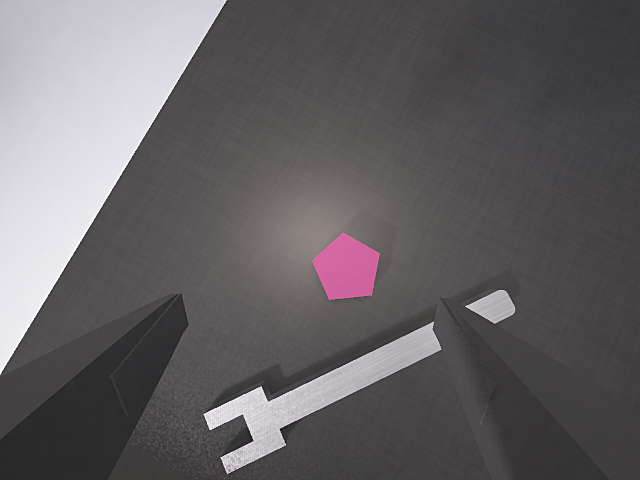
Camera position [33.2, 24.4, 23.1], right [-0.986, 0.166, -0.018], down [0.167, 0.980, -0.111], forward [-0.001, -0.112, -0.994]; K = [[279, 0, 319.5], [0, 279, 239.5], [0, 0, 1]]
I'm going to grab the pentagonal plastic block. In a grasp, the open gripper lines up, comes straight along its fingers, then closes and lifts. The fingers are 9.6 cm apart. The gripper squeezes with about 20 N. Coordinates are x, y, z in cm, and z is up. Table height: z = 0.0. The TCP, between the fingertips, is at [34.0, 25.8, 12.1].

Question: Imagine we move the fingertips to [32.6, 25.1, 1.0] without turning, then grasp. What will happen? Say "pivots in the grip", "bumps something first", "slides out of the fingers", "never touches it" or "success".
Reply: success

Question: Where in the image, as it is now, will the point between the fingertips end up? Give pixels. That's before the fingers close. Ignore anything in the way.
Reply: [333, 278]

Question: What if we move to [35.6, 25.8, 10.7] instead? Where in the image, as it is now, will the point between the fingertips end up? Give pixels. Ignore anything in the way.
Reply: [274, 313]

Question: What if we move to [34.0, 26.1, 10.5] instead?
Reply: [312, 313]

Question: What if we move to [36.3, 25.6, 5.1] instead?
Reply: [279, 297]

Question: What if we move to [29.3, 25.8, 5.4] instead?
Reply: [390, 283]

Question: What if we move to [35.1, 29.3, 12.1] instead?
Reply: [295, 412]

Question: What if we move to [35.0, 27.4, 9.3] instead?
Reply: [297, 340]

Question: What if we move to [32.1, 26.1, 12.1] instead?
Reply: [359, 312]

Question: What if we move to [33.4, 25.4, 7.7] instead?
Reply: [323, 290]
